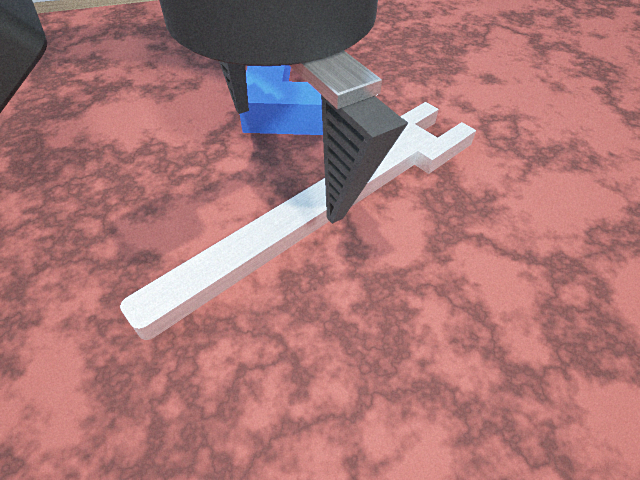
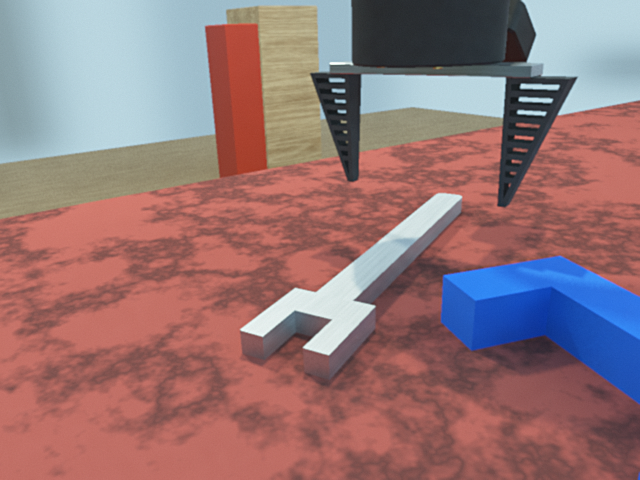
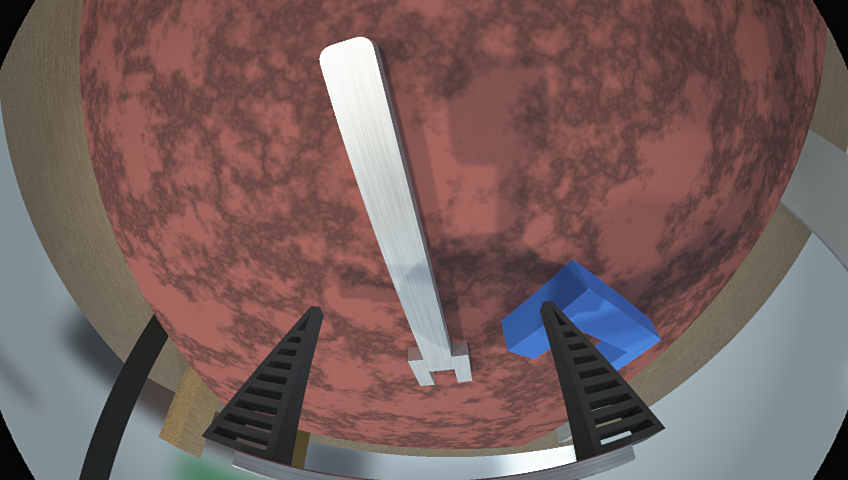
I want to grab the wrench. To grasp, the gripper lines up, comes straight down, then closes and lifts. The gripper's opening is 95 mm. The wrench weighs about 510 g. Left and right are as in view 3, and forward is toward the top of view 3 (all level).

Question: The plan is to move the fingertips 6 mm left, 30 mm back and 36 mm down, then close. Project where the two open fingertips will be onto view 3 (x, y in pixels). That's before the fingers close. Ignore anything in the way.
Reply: [339, 296] and [500, 293]

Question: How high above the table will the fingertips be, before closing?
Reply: 6 mm

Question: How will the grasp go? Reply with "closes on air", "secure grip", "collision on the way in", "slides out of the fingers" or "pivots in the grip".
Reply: secure grip
